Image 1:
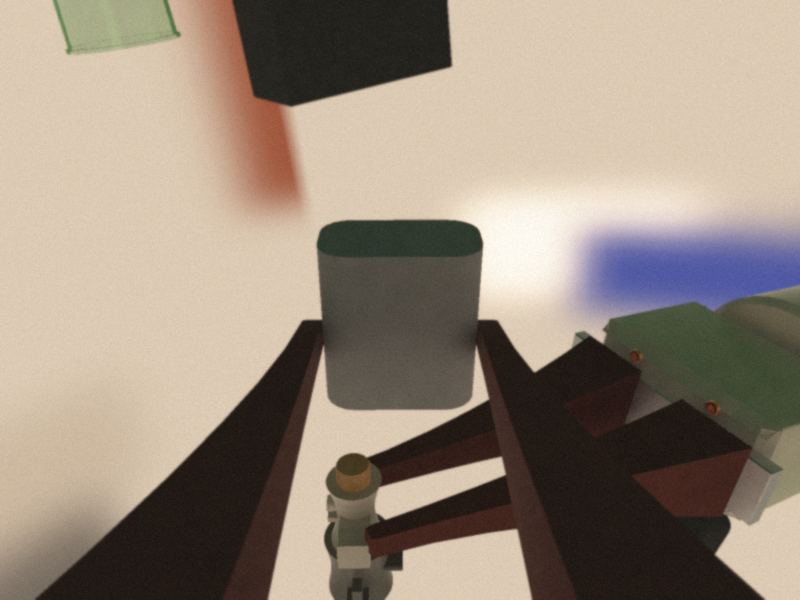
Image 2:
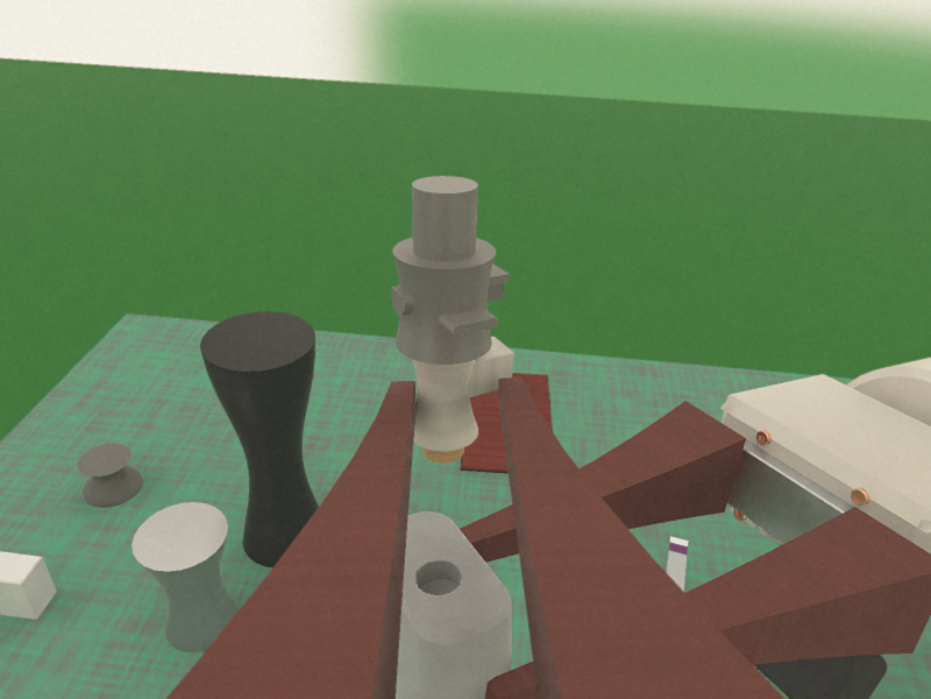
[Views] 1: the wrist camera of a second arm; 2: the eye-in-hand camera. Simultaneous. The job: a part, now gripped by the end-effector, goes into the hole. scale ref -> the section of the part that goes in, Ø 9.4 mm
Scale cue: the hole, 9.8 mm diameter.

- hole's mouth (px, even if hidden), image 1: (410, 385)
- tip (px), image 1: (352, 464)
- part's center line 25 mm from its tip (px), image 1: (357, 529)
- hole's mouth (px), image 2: (438, 576)
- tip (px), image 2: (443, 451)
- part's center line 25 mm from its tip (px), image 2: (443, 351)
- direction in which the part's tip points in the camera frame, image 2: [-0.02, 0.89, 0.46]
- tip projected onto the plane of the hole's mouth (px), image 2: (445, 518)
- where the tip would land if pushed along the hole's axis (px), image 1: (349, 409)
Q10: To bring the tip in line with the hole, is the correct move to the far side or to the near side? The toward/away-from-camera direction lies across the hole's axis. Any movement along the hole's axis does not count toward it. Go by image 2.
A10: near side
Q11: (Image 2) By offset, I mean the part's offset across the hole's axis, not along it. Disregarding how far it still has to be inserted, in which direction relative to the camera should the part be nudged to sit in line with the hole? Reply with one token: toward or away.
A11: toward
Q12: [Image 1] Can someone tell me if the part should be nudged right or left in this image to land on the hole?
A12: It should be nudged right.
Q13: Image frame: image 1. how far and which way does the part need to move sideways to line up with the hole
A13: 15.9 mm right
